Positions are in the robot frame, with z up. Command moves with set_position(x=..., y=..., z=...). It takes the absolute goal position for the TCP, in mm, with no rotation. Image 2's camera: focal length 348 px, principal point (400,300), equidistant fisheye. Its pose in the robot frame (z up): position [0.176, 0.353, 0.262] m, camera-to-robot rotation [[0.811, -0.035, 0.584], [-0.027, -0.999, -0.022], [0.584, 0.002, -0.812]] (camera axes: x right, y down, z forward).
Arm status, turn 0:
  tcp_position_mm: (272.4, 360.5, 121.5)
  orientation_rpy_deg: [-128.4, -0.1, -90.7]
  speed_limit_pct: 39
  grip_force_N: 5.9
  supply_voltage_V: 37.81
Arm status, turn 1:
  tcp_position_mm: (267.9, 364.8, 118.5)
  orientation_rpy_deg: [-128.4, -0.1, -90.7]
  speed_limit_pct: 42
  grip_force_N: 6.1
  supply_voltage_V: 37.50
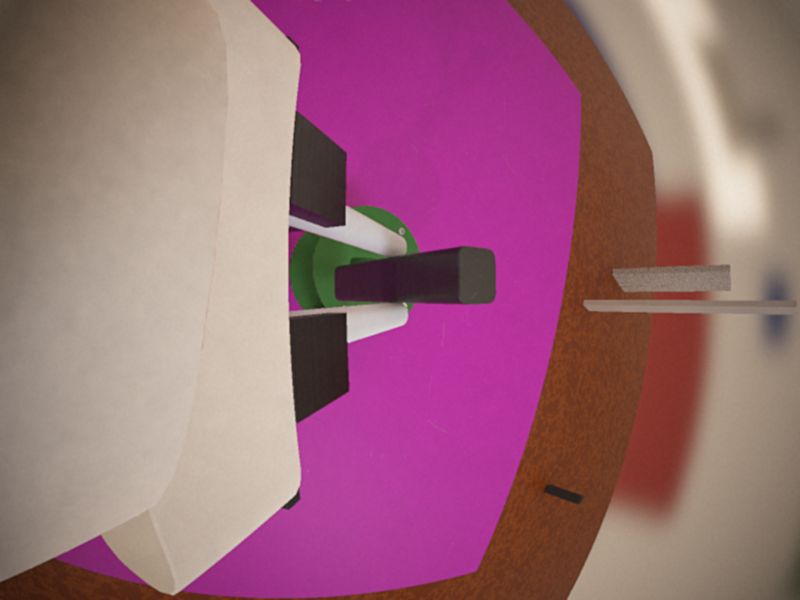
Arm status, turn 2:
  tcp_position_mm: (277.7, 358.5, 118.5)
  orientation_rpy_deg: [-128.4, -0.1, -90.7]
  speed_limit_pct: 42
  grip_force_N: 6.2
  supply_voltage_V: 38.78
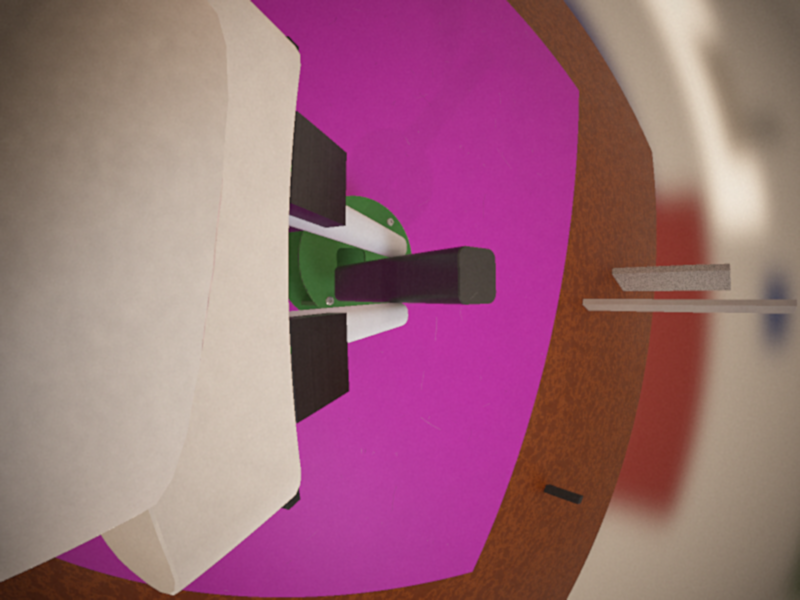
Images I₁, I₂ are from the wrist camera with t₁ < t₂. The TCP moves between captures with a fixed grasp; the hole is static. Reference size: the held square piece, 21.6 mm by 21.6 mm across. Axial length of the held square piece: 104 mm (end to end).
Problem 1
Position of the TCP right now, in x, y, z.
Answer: (277.7, 358.5, 118.5)
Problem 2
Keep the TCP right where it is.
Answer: set_position(x=277.7, y=358.5, z=118.5)
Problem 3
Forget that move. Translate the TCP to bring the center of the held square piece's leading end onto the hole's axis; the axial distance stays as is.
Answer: set_position(x=288.7, y=372.4, z=118.5)
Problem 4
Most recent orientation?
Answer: [-128.4, -0.1, -90.7]
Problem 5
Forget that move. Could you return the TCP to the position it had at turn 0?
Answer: set_position(x=272.4, y=360.5, z=121.5)
